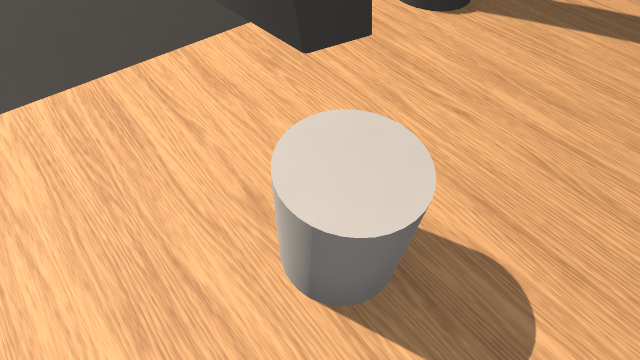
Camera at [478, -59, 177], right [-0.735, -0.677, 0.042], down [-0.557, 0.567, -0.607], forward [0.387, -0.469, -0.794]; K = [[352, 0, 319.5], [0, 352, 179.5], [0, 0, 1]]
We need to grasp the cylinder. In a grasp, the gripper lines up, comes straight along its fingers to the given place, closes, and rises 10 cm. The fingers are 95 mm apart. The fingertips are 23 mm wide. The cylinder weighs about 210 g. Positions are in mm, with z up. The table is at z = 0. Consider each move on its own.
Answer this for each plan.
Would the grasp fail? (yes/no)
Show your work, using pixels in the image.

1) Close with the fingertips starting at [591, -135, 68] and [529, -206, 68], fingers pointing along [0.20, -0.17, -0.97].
Open fingertips: [242, 94] and [436, 87]
Their height above the table: 68 mm
Way in: clear.
Between the pads: nothing. They close 4 mm to the side of it.
Answer: yes

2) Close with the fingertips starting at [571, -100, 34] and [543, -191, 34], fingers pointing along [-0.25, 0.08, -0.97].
Open fingertips: [223, 205] and [382, 137]
Their height above the table: 34 mm
Way in: clear.
The fingers overlap it by 36 mm from their tips.
They meet a corner or a slope.
That's too steep for friction to hold.
Answer: yes

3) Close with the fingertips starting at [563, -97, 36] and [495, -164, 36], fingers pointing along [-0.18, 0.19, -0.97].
Open fingertips: [228, 215] and [430, 215]
Their height above the table: 36 mm
Way in: clear.
The fingers overlap it by 39 mm from their tips.
Width at the pads: 64 mm
Once gripped, the pads press on it head-on.
Weight: about 210 g
Center of mass: [344, 212]
The pads can hold that.
Answer: no

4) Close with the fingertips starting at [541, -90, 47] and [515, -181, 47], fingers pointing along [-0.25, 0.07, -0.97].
Open fingertips: [243, 245] and [420, 158]
Their height above the table: 47 mm
Way in: clear.
The fingers overlap it by 28 mm from their tips.
Width at the pads: 64 mm
Once gripped, the pads press on it head-on.
Weight: about 210 g
Center of mass: [344, 212]
The pads can hold that.
Answer: no

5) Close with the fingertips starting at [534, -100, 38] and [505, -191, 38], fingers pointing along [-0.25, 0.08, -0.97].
Open fingertips: [274, 249] and [441, 170]
Their height above the table: 38 mm
Way in: clear.
The fingers overlap it by 38 mm from their tips.
Width at the pads: 64 mm
Once gripped, the pads press on it head-on.
Weight: about 210 g
Center of mass: [344, 212]
The pads can hold that.
Answer: no
